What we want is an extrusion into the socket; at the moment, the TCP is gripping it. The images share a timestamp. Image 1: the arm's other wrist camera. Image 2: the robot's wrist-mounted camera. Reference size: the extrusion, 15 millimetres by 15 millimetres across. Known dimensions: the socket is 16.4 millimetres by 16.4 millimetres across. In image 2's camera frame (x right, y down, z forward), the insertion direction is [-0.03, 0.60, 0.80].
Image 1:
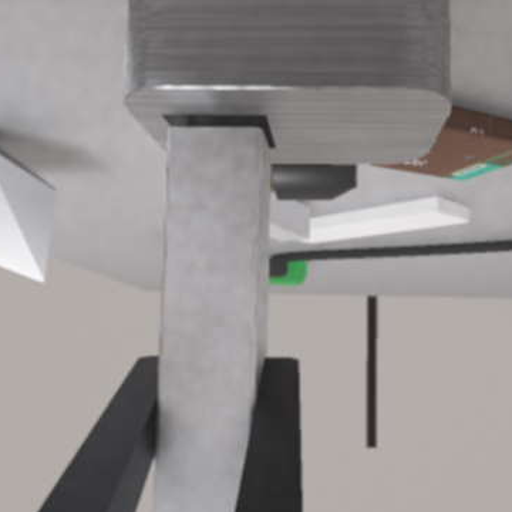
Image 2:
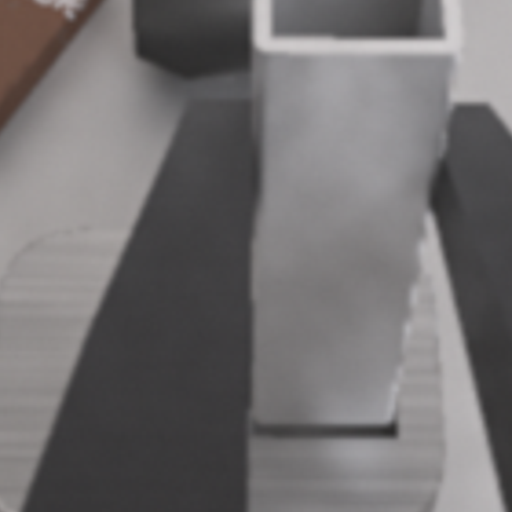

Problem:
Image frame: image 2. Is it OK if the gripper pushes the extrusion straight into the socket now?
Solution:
Yes. It's lined up and straight, so guide it straight in.
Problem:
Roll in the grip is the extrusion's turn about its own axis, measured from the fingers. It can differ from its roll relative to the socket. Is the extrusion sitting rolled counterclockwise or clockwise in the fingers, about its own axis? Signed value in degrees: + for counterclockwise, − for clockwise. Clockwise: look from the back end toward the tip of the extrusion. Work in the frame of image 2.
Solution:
0
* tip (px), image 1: x=223, y=142
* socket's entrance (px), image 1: x=223, y=133
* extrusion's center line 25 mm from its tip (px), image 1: x=218, y=289
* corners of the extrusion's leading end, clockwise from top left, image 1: x=166, y=126, x=261, y=127, x=271, y=156, x=189, y=156
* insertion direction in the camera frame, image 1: [0.01, -0.99, 0.11]
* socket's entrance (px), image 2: x=320, y=367
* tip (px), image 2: x=322, y=359
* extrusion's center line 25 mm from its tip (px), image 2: x=332, y=244
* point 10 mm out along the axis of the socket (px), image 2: x=324, y=325
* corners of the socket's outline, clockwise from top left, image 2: x=247, y=300, x=391, y=301, x=398, y=438, x=245, y=437
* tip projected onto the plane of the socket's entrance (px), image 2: x=321, y=366
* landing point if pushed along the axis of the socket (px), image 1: x=223, y=133
